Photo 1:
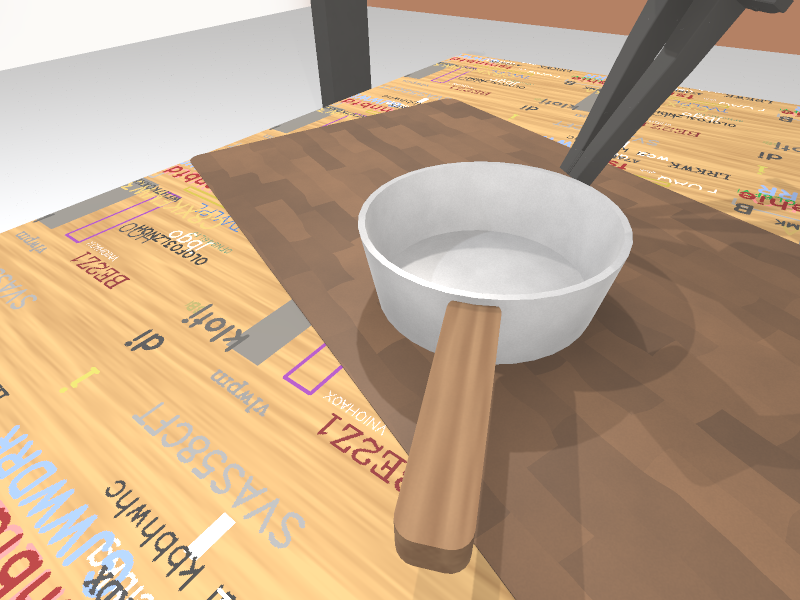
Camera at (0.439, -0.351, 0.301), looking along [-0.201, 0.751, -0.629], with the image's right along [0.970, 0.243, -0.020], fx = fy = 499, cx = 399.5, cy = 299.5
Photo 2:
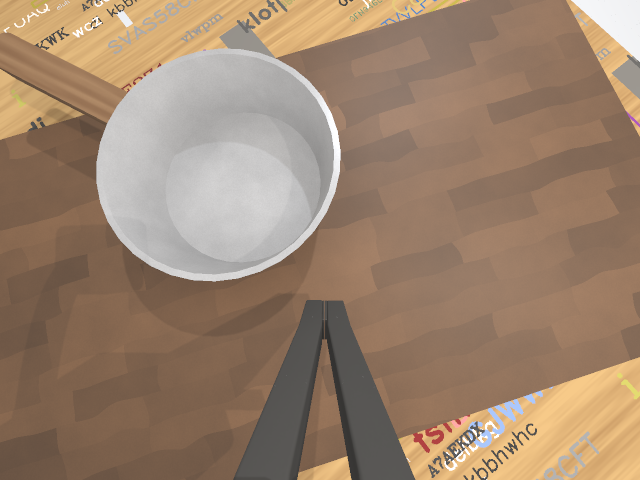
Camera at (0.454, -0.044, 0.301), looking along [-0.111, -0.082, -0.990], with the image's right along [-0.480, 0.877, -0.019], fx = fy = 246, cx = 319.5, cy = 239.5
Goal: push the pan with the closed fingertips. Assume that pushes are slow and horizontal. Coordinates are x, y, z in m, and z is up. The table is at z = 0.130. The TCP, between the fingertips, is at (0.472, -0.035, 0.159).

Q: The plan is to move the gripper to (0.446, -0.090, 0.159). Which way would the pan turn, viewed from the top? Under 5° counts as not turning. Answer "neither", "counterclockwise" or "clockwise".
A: neither

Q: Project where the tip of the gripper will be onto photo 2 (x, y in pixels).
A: (263, 223)

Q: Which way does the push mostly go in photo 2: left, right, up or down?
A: up

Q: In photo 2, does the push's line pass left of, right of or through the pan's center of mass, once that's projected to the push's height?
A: Through it

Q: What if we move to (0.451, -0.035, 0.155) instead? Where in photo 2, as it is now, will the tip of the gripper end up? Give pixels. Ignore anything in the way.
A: (342, 276)

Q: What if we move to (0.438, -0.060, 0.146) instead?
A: (315, 239)

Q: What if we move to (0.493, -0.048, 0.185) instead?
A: (277, 346)
